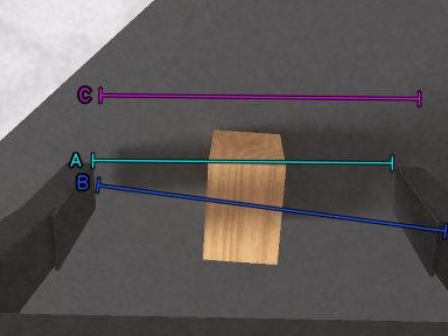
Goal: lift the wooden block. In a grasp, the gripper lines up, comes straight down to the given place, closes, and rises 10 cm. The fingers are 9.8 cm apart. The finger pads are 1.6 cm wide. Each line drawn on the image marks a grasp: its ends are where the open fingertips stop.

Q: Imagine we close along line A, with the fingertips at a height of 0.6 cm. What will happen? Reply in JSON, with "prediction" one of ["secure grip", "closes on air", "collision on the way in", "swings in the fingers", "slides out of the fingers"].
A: {"prediction": "secure grip"}
